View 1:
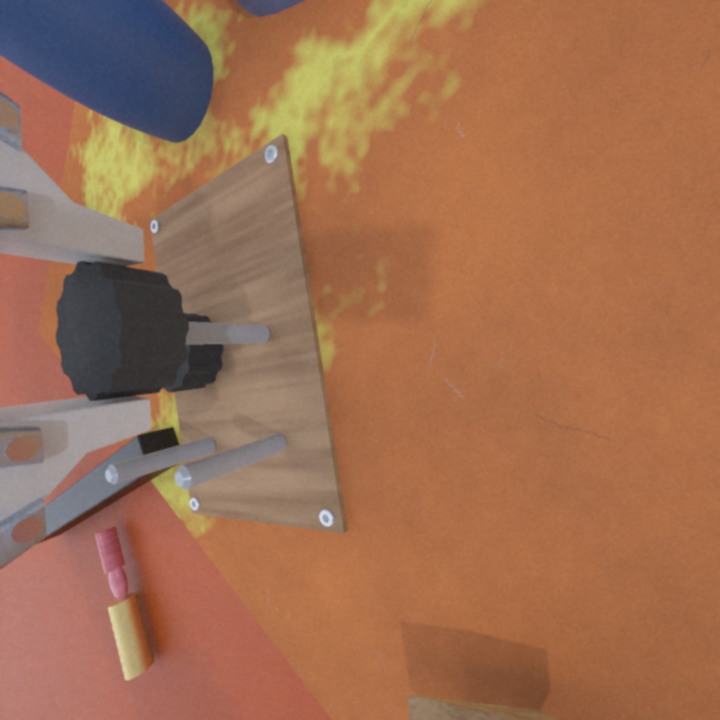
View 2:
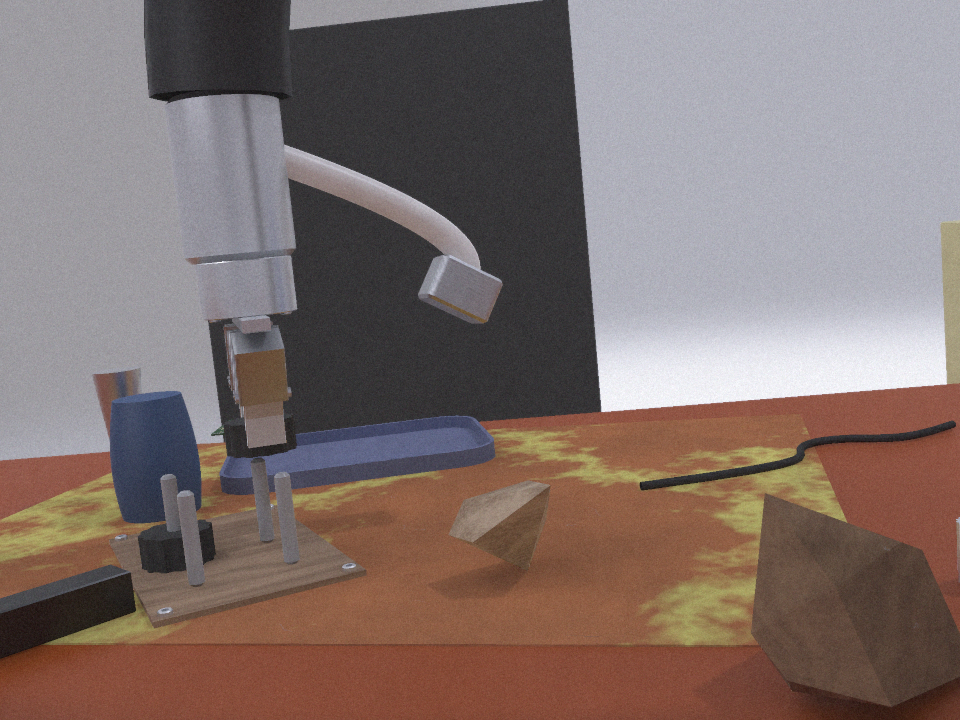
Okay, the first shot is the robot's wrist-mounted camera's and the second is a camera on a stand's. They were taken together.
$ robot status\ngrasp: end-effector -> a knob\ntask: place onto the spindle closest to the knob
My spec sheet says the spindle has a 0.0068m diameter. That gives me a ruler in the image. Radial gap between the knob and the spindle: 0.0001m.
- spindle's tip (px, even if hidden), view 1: [158, 333]
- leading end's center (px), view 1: [151, 332]
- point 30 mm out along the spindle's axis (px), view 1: [13, 331]
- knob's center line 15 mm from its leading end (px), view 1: [86, 331]
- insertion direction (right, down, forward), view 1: [0.51, -0.06, 0.86]
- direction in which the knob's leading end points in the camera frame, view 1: [0.50, -0.04, 0.86]
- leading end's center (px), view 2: [262, 450]
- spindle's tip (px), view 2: [257, 458]
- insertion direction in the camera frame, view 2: [0.10, 0.99, 0.12]
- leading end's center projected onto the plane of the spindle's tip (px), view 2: [263, 457]
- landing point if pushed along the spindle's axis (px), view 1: [163, 332]

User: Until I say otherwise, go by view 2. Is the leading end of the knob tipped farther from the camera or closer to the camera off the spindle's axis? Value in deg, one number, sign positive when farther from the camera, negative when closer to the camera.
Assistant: -1

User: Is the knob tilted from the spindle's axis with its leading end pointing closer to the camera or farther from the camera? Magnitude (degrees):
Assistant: closer, 1°
